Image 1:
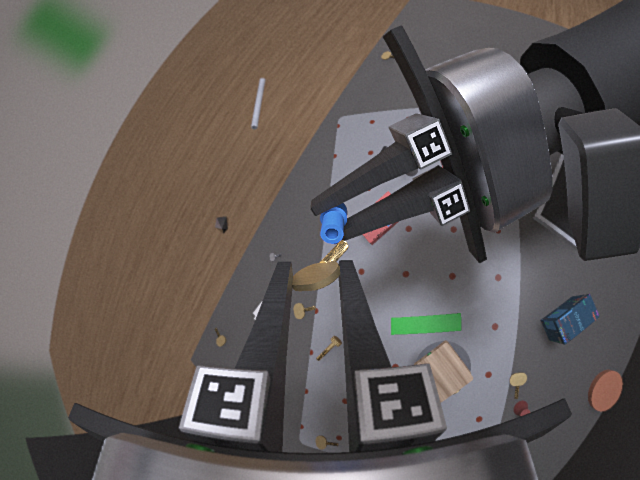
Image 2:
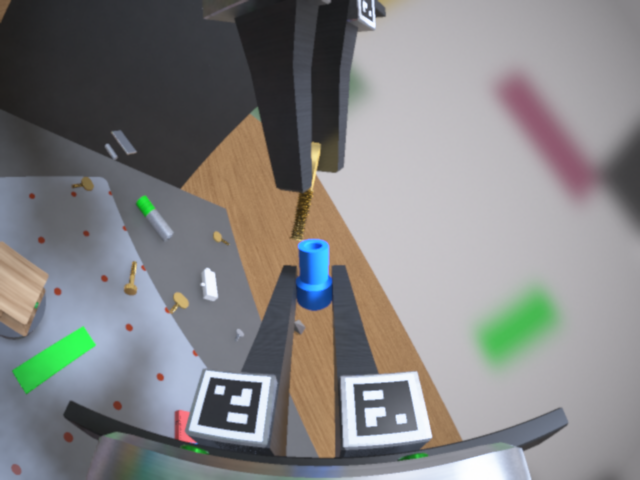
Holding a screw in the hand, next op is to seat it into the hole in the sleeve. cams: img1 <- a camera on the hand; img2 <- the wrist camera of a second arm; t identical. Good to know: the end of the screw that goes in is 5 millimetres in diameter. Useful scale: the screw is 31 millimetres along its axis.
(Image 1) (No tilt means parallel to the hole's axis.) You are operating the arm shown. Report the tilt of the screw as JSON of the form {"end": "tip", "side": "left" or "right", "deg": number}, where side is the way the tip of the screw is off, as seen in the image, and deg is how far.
{"end": "tip", "side": "right", "deg": 26}
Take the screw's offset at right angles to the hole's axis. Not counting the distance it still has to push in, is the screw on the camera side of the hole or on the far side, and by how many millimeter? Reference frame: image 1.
On the far side, 2.8 mm.
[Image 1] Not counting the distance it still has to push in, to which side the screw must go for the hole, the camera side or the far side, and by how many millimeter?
To the camera side, 2.8 mm.
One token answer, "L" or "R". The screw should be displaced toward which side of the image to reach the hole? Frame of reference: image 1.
L
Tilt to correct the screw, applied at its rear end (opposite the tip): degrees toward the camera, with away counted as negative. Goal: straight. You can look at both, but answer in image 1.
2°
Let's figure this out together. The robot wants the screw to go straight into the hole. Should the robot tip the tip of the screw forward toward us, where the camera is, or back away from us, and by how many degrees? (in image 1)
Back away from us, 2 degrees.
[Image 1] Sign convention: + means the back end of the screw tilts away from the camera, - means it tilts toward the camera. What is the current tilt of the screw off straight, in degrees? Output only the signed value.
+2
